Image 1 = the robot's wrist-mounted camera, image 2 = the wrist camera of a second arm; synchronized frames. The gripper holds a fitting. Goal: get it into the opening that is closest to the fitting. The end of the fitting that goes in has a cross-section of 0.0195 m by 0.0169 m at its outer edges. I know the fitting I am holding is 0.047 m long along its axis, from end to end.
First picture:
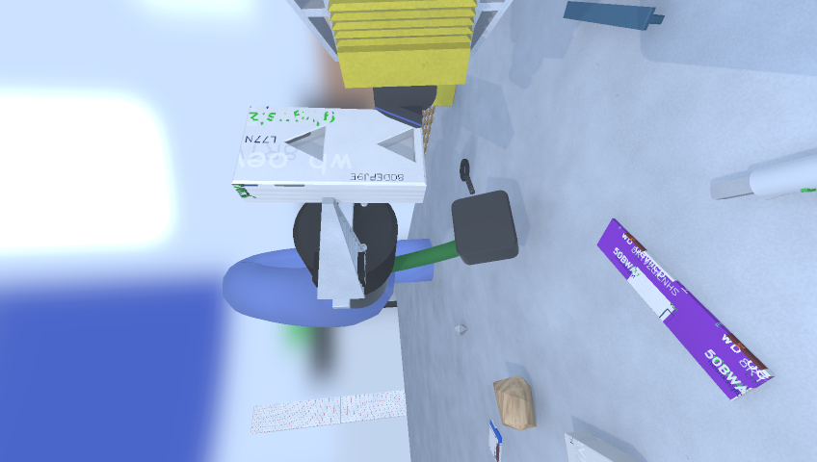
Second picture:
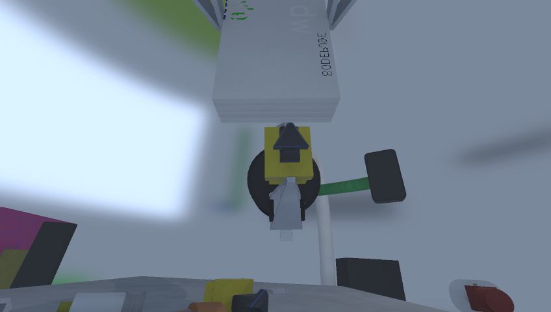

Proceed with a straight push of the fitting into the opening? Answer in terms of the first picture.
Not yet. Tilt the fitting's rear end 5.5° right, pivoting on its tip. Move the fitting 1 mm left and 8 mm to the far side. Then slide it straight in.
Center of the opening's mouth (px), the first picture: [402, 143]
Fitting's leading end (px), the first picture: [405, 116]
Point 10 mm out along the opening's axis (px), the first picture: [403, 128]
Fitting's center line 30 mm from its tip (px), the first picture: [403, 39]
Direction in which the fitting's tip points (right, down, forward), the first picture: [0.02, 0.45, 0.90]
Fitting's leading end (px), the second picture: [291, 133]
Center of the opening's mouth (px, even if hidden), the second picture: [275, 104]
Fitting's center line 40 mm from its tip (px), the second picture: [286, 157]
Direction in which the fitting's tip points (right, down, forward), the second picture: [0.01, -0.33, -0.94]
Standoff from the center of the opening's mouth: 25 mm
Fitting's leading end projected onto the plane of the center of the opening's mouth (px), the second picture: [295, 103]
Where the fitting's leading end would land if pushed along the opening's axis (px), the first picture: [402, 158]
